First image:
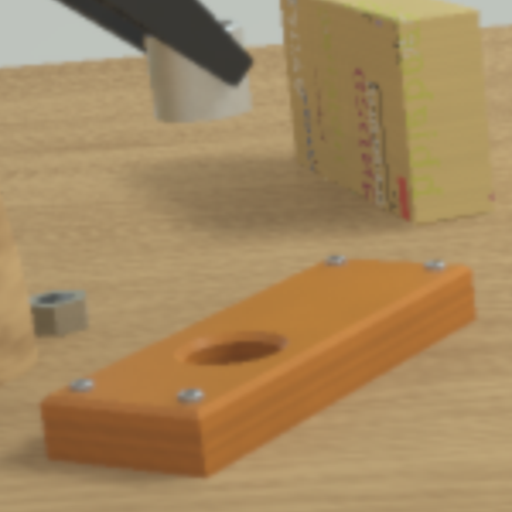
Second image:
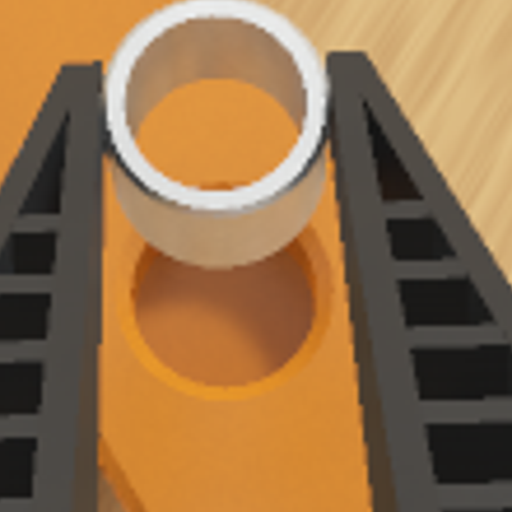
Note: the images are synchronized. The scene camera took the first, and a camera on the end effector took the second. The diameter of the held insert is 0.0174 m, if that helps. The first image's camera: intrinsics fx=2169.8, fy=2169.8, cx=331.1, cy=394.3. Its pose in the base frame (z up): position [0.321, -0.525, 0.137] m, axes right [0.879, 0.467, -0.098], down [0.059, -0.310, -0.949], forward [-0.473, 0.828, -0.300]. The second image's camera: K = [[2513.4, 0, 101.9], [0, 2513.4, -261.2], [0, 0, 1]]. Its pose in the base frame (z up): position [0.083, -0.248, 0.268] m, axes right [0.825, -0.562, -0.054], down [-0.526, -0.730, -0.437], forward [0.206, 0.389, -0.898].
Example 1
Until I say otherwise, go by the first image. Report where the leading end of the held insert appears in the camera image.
(203, 112)
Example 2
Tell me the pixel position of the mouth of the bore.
(231, 347)
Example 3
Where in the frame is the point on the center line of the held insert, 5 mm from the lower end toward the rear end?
(200, 84)
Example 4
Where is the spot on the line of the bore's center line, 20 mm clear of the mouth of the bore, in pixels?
(219, 242)
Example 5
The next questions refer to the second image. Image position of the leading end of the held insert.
(218, 160)
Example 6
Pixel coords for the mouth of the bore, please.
(223, 289)
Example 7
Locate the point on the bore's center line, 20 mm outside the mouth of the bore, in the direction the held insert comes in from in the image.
(221, 235)
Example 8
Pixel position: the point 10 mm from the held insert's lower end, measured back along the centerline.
(216, 123)
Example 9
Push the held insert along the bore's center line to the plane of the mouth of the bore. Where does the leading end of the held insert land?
(224, 291)
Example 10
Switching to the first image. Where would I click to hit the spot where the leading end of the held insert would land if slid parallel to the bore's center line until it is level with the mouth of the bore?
(230, 347)
